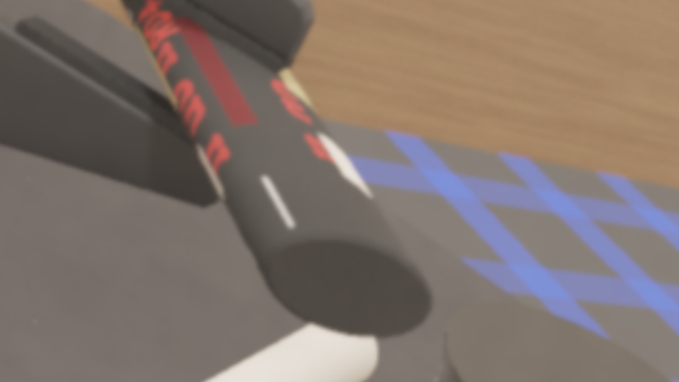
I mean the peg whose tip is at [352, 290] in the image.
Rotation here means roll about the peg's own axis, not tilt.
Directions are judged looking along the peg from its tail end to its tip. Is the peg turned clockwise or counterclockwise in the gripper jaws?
Counterclockwise
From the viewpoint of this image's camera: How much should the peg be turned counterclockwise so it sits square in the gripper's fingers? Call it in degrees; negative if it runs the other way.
8.0
